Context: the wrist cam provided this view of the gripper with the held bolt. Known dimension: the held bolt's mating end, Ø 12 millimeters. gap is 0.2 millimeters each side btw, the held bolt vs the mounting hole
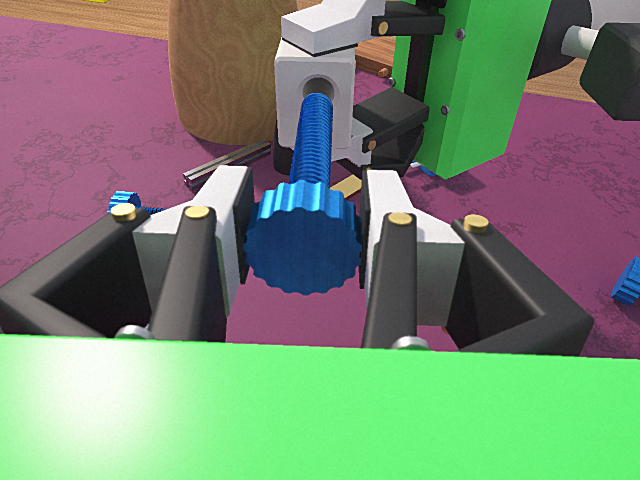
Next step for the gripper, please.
It's lined up and straight, so push it straight in.

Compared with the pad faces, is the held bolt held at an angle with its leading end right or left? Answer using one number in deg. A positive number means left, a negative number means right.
0
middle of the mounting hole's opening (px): (318, 95)
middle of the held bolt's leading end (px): (317, 107)
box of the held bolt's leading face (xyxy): [301, 92, 332, 121]
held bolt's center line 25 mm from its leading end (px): (313, 141)
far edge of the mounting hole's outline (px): (316, 110)
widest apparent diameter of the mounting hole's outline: 32 px
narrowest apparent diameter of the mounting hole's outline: 31 px
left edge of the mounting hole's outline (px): (302, 93)
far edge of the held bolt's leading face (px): (315, 121)
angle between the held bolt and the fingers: 8°
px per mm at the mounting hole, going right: 2.6
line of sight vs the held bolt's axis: 26°
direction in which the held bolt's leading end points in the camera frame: [0.04, -0.66, 0.75]
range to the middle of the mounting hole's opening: 18.7 cm
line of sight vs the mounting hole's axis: 24°
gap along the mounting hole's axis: 10.5 mm
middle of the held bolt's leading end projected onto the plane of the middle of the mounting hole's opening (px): (318, 95)
